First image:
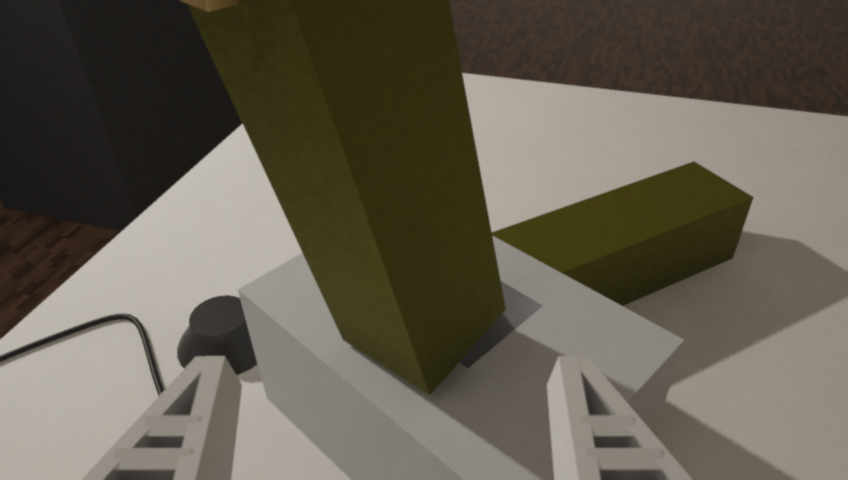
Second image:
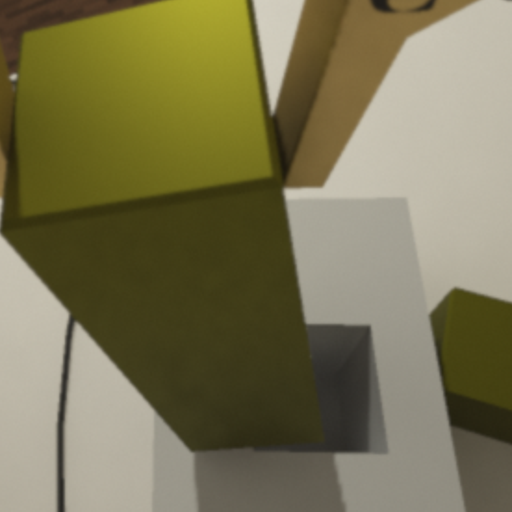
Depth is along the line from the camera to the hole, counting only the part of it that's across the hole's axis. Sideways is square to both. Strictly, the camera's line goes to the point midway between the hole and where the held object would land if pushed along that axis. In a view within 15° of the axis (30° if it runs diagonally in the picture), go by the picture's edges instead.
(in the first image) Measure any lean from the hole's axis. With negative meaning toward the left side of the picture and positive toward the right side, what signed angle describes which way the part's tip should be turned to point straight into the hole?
-10°

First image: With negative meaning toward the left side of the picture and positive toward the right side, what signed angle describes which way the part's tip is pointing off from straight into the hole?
+10°

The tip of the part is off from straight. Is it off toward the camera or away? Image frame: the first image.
away

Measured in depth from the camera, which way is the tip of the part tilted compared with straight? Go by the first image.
Away from the camera

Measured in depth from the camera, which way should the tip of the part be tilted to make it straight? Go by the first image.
Toward the camera

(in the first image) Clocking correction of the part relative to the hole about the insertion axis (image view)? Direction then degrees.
CW 3 deg

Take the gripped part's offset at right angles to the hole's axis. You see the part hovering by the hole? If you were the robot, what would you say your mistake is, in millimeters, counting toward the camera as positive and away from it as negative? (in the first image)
+16 mm

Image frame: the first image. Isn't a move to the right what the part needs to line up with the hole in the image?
Yes

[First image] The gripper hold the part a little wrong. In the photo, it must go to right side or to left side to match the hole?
Right side

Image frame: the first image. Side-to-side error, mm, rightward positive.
-14 mm
